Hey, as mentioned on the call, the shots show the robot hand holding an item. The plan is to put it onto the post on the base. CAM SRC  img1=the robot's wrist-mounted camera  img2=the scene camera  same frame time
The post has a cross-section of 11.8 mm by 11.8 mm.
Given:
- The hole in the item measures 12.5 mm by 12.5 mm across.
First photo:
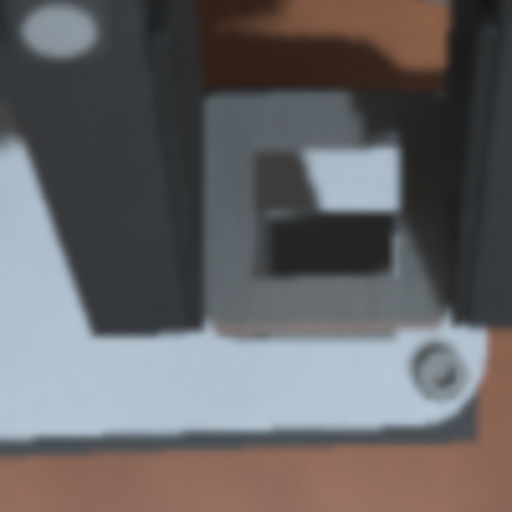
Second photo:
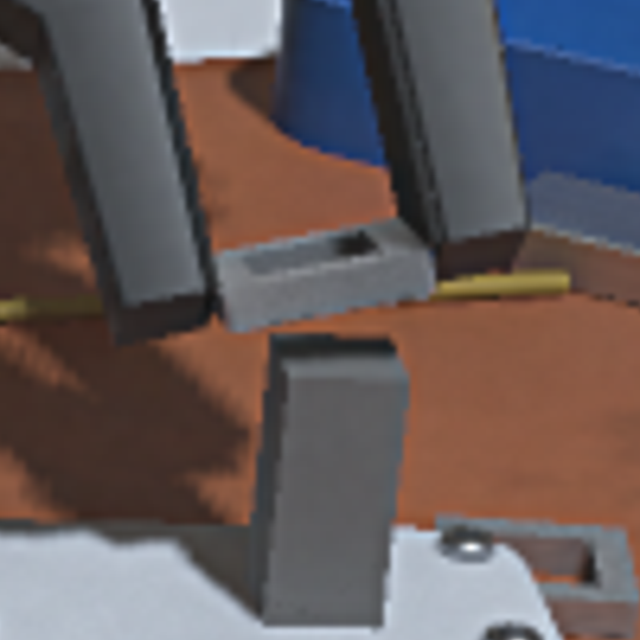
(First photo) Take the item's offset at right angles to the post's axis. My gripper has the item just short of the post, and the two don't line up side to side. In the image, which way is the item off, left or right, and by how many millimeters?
Left, 2 mm

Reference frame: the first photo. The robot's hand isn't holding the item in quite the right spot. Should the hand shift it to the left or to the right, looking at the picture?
It should shift it to the right.

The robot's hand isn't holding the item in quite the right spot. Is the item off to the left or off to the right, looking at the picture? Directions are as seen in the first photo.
It's off to the left.

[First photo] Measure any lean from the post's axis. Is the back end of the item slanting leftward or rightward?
It slants leftward.

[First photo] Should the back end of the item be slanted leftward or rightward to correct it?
It should be slanted rightward.

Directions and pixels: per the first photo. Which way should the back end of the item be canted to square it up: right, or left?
It should be canted right.

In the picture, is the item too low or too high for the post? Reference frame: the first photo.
It's too high in the picture.

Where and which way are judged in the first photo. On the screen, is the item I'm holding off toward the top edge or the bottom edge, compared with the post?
top

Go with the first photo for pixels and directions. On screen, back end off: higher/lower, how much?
Higher, 11°

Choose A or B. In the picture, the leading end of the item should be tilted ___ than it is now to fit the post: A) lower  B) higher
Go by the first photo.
B
